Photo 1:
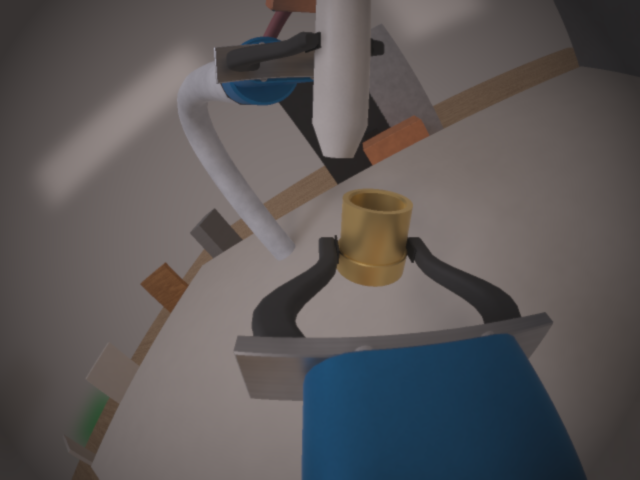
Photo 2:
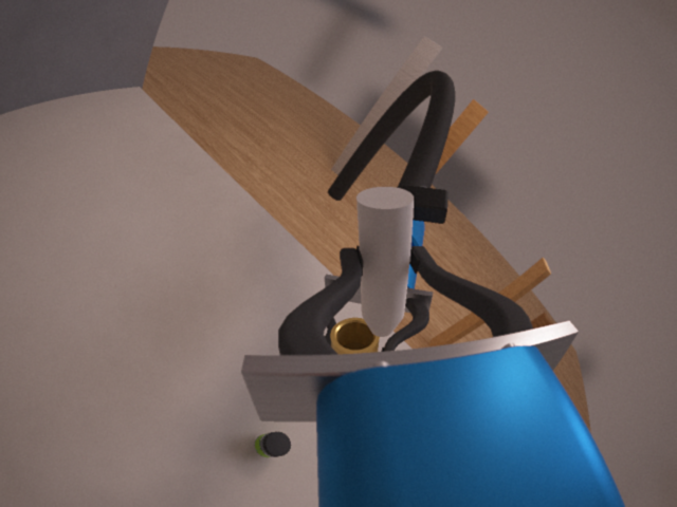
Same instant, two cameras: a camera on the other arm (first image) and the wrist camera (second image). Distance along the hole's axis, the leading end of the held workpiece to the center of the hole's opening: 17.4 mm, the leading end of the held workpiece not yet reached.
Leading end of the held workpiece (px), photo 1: (338, 156)
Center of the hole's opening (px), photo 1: (378, 199)
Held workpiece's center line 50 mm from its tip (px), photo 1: (342, 42)
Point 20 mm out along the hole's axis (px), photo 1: (382, 154)
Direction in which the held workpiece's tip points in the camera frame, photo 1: [-0.03, 0.90, 0.44]
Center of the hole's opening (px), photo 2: (355, 334)
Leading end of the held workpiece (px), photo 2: (382, 328)
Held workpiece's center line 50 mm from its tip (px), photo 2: (384, 255)
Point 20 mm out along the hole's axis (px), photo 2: (355, 311)
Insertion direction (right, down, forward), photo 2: [0.05, 0.85, 0.53]
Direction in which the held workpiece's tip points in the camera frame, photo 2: [0.10, 0.82, 0.57]
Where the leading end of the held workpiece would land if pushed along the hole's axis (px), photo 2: (379, 347)
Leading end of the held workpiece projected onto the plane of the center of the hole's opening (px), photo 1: (337, 194)
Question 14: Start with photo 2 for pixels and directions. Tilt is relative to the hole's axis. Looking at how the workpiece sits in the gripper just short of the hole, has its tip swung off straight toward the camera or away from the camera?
Its tip has swung 3° away from the camera.
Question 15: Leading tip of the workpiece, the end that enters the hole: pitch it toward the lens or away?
Toward the lens
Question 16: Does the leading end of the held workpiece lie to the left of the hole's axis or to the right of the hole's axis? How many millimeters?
Right, 16 mm
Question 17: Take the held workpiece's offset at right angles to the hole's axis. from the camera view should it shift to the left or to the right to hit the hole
to the left
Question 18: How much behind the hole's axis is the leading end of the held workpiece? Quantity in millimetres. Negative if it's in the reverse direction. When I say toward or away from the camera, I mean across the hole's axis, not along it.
-10
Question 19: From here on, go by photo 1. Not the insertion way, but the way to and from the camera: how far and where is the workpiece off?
3 mm too far from the camera
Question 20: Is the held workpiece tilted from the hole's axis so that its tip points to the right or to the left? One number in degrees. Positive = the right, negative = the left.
-1
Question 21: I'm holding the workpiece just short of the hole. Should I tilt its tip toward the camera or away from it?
Away from the camera.
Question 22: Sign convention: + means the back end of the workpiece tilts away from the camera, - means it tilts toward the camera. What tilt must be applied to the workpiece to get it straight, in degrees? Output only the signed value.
-4
